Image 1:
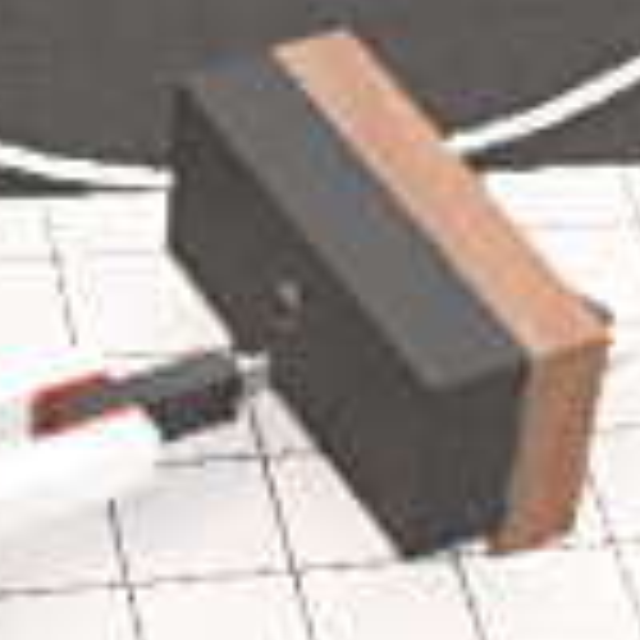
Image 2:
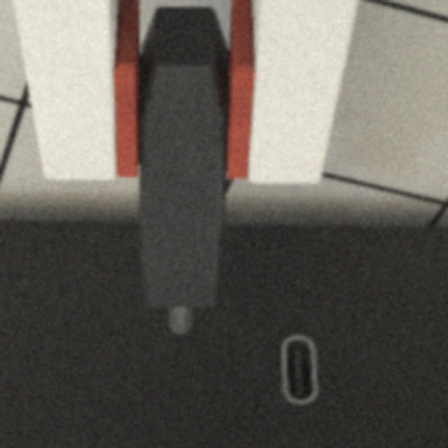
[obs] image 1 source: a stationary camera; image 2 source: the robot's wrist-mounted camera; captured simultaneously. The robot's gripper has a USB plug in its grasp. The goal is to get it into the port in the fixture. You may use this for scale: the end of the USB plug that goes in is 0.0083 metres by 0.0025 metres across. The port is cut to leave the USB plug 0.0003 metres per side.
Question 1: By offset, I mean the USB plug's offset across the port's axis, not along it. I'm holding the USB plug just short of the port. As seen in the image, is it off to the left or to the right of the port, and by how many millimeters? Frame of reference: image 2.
To the left, 14.5 mm
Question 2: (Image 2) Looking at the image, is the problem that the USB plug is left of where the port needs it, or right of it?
It's left of it.
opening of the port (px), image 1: [287, 303]
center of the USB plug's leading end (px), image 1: [266, 372]
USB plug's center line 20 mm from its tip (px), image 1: [164, 403]
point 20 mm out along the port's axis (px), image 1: [187, 332]
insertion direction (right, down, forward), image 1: [0.85, -0.24, 0.47]
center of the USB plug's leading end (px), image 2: [180, 305]
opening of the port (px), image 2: [299, 369]
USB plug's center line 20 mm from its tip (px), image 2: [182, 187]
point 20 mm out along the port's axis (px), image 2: [313, 265]
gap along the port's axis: 1.20 cm
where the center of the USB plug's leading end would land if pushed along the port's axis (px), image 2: [179, 365]
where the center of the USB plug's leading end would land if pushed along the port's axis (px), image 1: [326, 354]
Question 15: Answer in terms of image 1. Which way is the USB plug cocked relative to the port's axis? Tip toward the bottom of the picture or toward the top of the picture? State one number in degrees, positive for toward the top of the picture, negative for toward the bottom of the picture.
0
